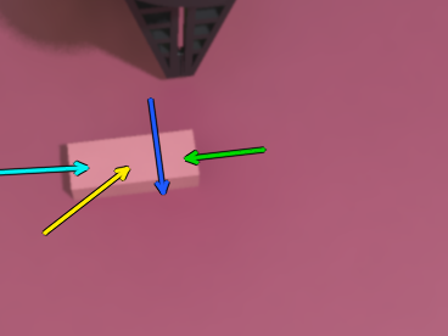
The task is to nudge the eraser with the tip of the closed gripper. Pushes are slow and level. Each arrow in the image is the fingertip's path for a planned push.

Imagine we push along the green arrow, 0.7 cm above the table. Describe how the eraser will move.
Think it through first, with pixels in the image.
The push goes from (263, 149) to (186, 158).
In the image, it goes mostly left.
The center of mass is at (133, 165).
The push's line passes through the center of mass.
Pushing left, through the center of mass, slides it with almost no turn.
Answer: It slides along with almost no turn.
